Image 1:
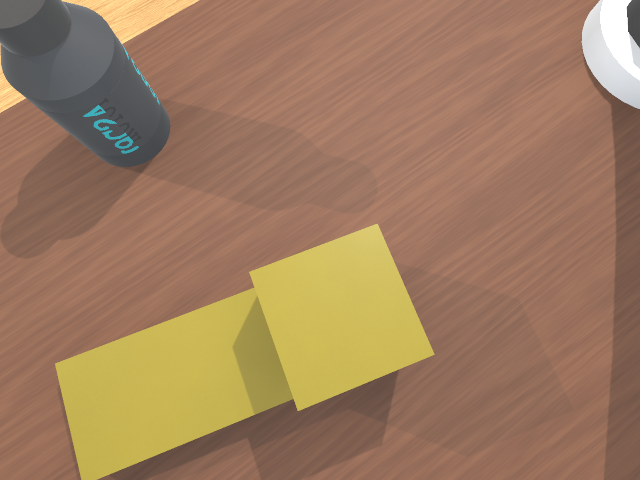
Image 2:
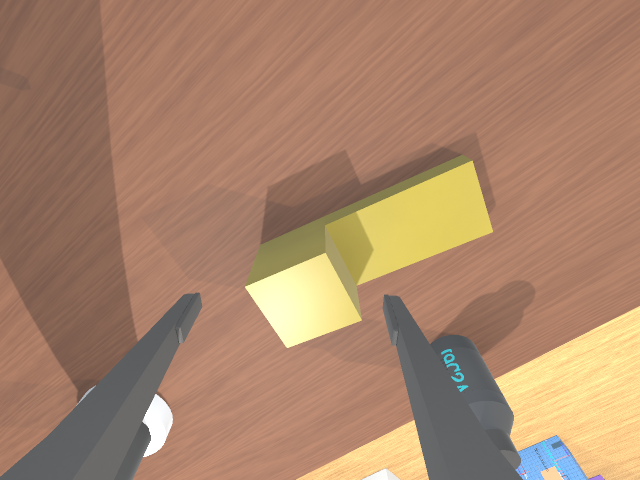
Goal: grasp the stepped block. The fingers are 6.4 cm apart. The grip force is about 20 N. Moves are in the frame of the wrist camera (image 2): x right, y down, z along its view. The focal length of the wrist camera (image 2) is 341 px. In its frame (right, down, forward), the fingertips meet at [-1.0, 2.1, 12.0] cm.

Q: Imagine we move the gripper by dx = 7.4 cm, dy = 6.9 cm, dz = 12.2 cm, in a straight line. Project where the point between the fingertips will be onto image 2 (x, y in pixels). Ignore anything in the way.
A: [410, 366]

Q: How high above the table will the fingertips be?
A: 5.3 cm

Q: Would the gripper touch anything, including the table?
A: No
